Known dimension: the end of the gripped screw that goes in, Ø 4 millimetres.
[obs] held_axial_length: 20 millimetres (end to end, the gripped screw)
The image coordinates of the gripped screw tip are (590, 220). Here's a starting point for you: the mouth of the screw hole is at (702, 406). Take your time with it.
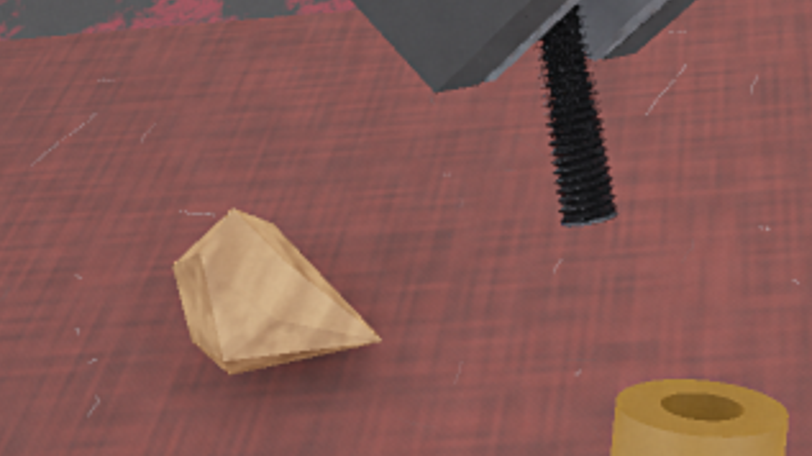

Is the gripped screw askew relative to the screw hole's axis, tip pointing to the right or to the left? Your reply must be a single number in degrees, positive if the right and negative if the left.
15
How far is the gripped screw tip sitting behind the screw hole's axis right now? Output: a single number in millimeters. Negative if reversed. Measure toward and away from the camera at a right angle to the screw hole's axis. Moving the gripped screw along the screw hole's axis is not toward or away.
3.3
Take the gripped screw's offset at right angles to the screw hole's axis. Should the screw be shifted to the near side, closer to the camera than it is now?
Yes
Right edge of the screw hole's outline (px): (744, 409)
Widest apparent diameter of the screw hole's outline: 84 px
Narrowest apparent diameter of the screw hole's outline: 27 px
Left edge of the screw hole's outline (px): (660, 403)
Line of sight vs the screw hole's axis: 72 degrees
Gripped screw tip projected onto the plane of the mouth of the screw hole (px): (574, 380)
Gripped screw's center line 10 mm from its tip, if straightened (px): (604, 71)
